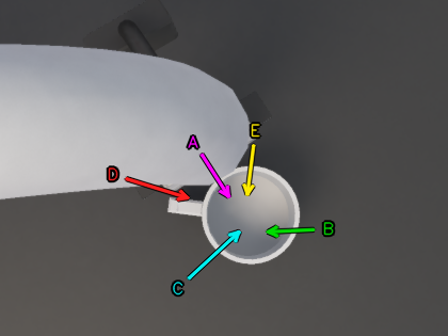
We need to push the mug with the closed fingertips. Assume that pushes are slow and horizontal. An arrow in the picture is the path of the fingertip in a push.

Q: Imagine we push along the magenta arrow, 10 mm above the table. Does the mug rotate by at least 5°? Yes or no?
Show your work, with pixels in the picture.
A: The push goes from (202, 154) to (228, 196).
In the picture, it goes mostly down.
The center of mass is at (242, 214).
The push's line passes through the center of mass.
Pushing down, through the center of mass, slides it with almost no turn.
Answer: No
